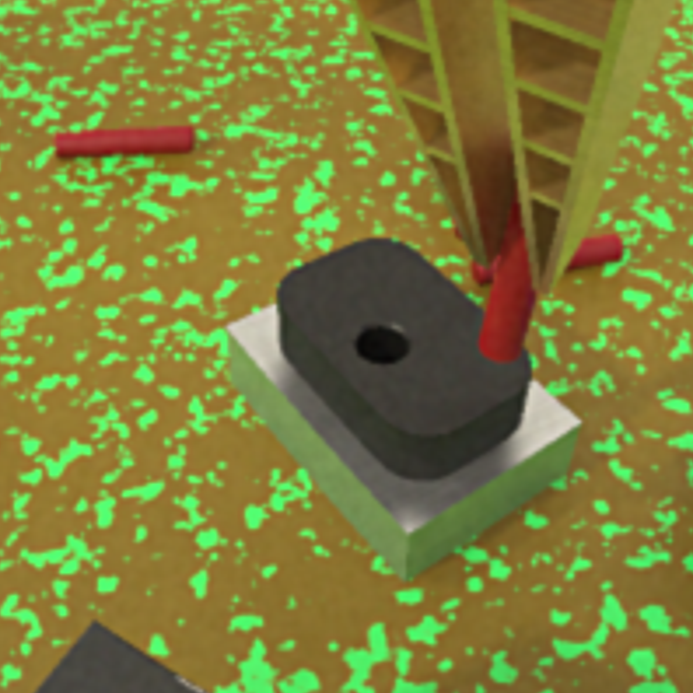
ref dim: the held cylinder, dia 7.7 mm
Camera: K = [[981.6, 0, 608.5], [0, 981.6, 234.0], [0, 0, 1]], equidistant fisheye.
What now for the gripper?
Swing the held cylinder's upper end 3° left, pivoting on its leading end. Move the held cylinder 21 mm left and 8 mm to the far side. Then slide it straight in.
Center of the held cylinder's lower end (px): [499, 350]
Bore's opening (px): [382, 343]
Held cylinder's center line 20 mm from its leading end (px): [522, 261]
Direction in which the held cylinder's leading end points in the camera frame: [-0.25, 0.78, 0.57]
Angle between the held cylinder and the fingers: 25°
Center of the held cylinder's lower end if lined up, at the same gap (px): [384, 303]
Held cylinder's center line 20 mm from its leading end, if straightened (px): [515, 263]
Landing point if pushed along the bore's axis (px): [492, 389]
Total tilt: 4°
